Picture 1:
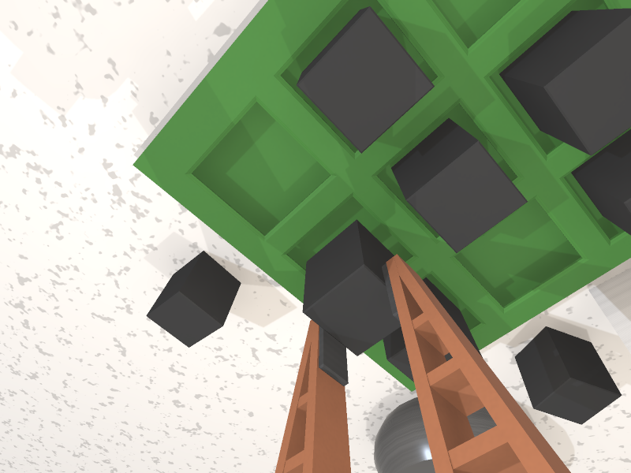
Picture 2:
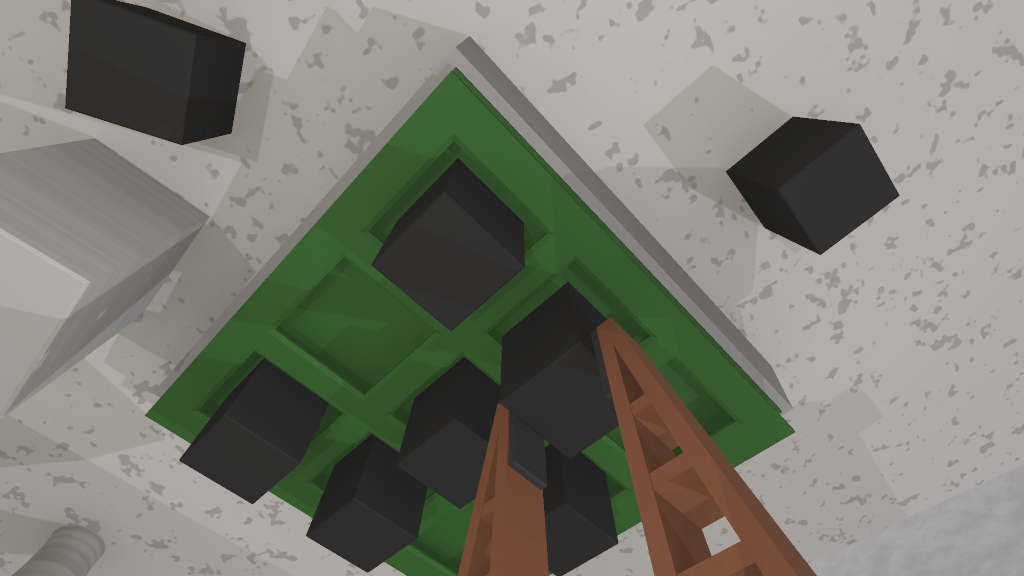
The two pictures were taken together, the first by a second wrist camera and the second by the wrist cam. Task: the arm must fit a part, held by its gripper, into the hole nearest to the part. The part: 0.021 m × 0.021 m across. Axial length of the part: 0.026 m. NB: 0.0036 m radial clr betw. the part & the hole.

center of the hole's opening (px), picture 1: (349, 256)
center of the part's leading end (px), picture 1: (354, 261)
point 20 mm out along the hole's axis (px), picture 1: (354, 294)
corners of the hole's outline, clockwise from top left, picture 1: (286, 255), (352, 197), (413, 257), (347, 307)
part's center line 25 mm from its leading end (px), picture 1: (360, 312)
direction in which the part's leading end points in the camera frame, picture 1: [0.02, -0.47, 0.88]
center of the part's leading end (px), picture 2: (564, 336)
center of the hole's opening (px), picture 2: (568, 336)
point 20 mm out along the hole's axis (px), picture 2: (576, 387)
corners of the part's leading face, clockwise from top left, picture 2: (502, 335), (567, 280), (626, 337), (560, 385)
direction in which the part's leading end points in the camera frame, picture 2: [0.02, -0.47, 0.88]
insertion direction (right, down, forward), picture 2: [0.02, -0.47, 0.88]
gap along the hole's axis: 1.5 mm
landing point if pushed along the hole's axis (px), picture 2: (563, 332)
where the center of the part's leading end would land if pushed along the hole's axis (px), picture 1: (353, 259)
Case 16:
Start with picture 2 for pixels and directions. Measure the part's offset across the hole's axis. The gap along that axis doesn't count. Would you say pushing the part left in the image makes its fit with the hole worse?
Yes
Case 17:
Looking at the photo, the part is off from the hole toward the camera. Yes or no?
Yes
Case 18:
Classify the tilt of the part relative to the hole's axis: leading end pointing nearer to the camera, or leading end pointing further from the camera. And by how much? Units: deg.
0°
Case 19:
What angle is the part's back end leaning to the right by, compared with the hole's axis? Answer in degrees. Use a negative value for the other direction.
0
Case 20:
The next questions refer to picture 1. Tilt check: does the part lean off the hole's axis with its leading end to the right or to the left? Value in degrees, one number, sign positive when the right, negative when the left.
0
